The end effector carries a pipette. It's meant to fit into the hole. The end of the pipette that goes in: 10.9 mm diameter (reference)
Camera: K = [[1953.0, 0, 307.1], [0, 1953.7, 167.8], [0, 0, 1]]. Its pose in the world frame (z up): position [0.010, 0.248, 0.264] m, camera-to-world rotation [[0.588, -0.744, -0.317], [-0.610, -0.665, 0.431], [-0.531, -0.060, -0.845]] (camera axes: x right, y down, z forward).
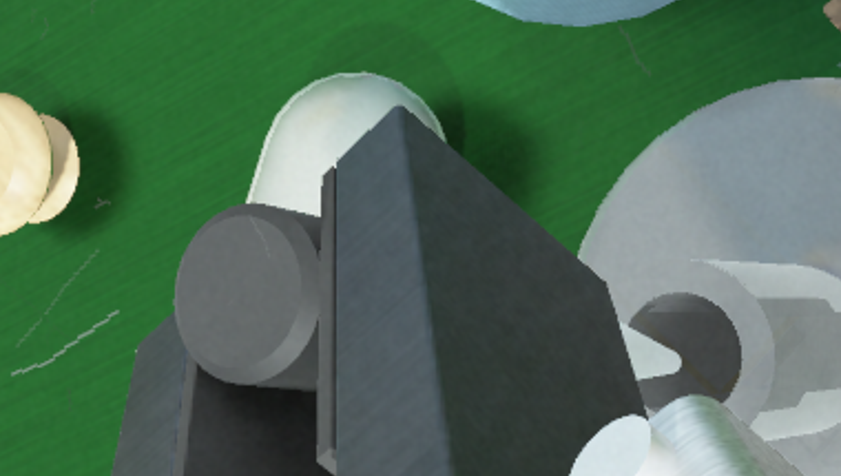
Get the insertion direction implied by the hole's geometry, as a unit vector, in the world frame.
[0.00, 0.00, -1.00]
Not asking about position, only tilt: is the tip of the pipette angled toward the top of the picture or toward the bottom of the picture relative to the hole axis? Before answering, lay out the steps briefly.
Tip at (670,362)
50 mm back along its center line: (410,319)
If it were straight, that would be at (424,378)
The difference has a component of 59.2 px toward the top of the picture
At about 13.17 px/mm, that's 59.2 / 13.17 = 4.5 mm
Its rear end leans asin(4.5 / 50) = 5° that way, so its tip points toward the bottom of the picture
=> Down
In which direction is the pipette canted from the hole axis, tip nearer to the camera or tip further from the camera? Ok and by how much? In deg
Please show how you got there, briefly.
Tip at (670,362)
50 mm back along its center line: (410,319)
If it were straight, that would be at (424,378)
The difference has a component of 12.1 px further from the camera
At about 11.49 px/mm, that's 12.1 / 11.49 = 1.1 mm
Its rear end leans asin(1.1 / 50) = 1° that way, so its tip points nearer to the camera
=> 1 deg nearer
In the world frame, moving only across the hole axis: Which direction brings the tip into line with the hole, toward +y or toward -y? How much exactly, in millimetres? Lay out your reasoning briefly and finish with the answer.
Move toward the bottom of the picture ≈ -0.6 mm, along [-0.67, -0.74, 0.00]
Move further from the camera ≈ -0.3 mm, along [-0.74, 0.67, 0.00]
y: -0.6 × -0.74 + -0.3 × 0.67 = 0.2 mm
=> 0.2 mm +y
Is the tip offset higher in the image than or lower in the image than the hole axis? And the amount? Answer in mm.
0.6 mm lower
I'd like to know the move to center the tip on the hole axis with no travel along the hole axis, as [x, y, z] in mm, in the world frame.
[0.6, 0.2, 0.0]
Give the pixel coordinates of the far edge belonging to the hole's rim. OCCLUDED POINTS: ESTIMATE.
(621,359)
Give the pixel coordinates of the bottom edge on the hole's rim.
(685,420)
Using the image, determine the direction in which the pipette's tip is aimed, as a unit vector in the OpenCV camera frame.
[0.55, 0.15, 0.82]
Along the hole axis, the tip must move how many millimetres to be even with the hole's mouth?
2.0 mm
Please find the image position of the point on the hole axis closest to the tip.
(673,356)
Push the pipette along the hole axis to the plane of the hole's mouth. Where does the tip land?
(678,361)
